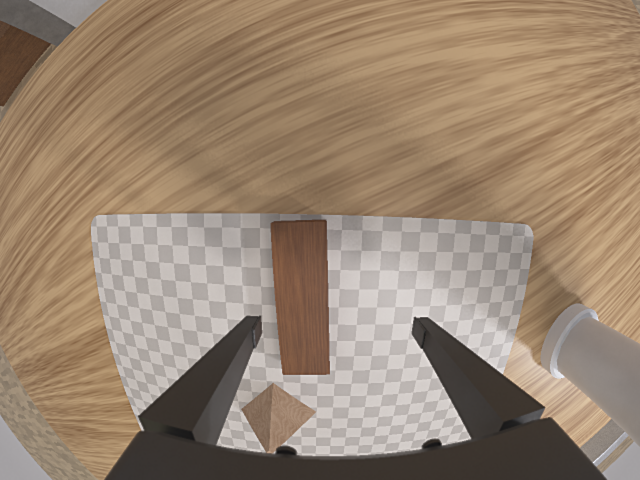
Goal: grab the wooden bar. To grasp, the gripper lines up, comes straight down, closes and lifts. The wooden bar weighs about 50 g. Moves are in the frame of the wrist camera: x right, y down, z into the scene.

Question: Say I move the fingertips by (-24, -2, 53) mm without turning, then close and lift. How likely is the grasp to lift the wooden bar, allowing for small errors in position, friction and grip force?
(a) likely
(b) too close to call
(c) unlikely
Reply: b

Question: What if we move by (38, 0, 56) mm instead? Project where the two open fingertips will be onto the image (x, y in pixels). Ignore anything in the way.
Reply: (328, 302) and (434, 301)

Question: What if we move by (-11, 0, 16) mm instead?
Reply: (249, 316) and (387, 318)

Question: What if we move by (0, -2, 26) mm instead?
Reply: (270, 309) and (399, 310)

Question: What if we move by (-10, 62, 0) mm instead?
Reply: (252, 415) and (387, 417)

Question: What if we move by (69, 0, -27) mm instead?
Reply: (401, 340) and (535, 325)

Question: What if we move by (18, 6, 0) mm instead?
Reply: (295, 335) and (440, 332)
